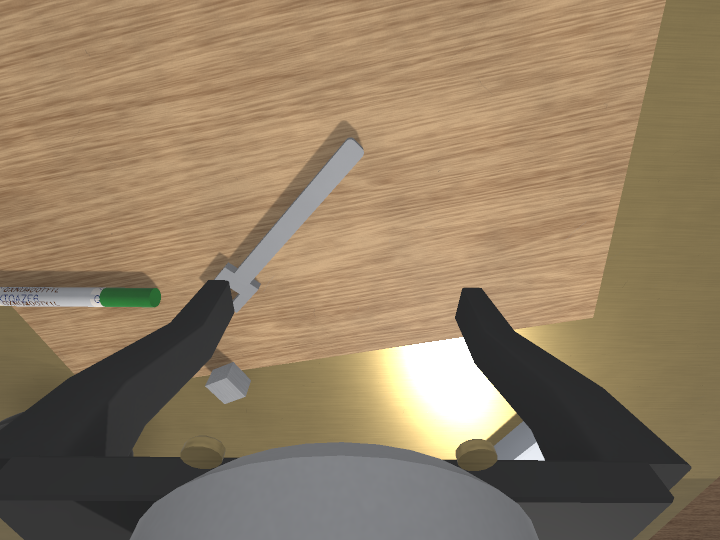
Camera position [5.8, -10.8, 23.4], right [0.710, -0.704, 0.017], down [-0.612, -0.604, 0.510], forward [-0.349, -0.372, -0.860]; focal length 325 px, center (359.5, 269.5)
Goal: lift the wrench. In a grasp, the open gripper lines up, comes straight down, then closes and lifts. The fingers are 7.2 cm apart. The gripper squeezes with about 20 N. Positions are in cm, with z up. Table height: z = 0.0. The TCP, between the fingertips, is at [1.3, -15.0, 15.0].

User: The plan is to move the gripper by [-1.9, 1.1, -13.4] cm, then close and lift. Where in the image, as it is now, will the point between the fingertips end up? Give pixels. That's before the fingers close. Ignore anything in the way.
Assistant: [319, 191]

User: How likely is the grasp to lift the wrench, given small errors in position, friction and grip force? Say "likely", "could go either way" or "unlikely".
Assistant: unlikely
